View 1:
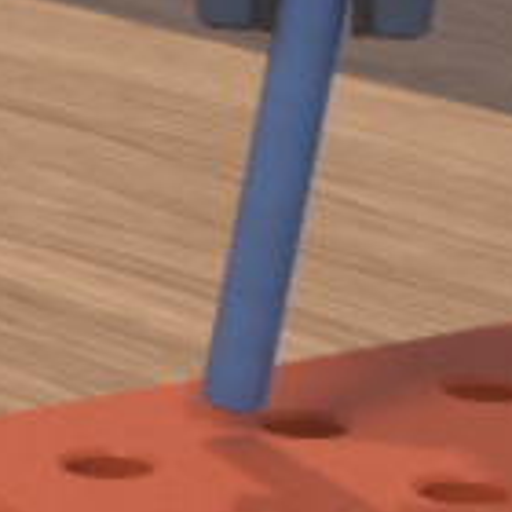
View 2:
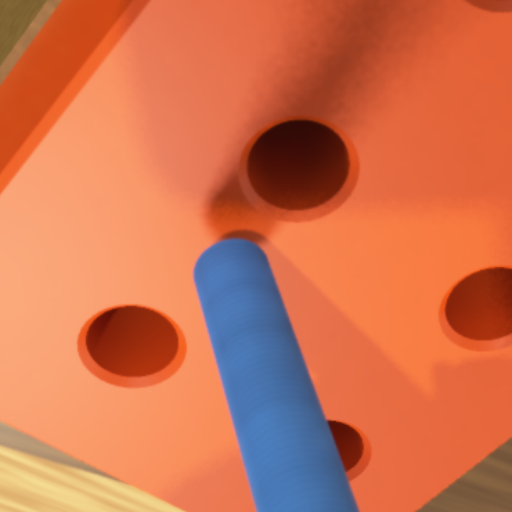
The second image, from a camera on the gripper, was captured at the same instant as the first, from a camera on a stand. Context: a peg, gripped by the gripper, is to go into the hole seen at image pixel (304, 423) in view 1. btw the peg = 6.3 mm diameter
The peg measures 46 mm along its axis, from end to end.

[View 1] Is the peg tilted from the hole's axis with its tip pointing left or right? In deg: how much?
Left, 9°
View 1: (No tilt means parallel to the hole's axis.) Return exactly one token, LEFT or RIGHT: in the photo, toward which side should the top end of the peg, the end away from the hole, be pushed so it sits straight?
LEFT
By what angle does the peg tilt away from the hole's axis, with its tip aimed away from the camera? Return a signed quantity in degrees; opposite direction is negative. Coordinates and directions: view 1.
1
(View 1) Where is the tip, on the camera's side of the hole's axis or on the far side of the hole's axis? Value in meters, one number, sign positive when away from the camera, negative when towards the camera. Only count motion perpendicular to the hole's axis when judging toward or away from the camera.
-0.0056
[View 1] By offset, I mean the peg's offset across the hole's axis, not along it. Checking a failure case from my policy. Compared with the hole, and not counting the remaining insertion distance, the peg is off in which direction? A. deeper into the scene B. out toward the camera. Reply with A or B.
B
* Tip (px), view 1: [231, 403]
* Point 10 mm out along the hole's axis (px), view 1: [309, 323]
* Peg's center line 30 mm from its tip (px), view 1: [293, 99]
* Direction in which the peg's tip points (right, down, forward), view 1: [-0.20, 0.96, 0.22]
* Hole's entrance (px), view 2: [299, 171]
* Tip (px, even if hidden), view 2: [230, 267]
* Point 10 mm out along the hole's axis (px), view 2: [309, 241]
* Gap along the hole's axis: 0.0034 m
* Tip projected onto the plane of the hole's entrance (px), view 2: [228, 244]
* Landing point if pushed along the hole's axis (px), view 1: [230, 438]
